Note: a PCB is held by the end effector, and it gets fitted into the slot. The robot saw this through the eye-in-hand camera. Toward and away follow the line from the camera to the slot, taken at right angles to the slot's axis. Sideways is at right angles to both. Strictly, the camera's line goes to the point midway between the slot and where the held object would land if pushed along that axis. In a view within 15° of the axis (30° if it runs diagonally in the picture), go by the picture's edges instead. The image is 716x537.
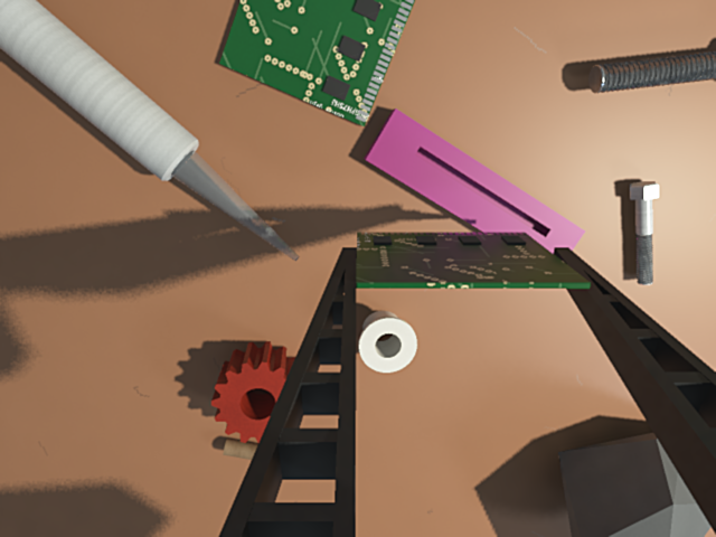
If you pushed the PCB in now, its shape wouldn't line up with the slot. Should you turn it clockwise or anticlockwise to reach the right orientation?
Turn it clockwise.
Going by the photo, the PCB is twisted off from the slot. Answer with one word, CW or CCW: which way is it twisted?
CCW
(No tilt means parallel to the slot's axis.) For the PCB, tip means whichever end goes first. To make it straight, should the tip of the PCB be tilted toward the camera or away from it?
The tip should be tilted 4° toward the camera.
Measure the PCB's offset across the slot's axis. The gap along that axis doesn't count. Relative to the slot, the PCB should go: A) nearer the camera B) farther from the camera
B
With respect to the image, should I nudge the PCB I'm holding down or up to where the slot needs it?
up
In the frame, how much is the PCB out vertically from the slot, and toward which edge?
19.9 mm, toward the bottom edge
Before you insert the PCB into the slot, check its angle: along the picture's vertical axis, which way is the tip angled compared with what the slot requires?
Up
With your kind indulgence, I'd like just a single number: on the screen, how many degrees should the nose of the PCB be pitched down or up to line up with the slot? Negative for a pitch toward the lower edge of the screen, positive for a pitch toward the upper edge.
-5°
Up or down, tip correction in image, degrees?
Down 5°
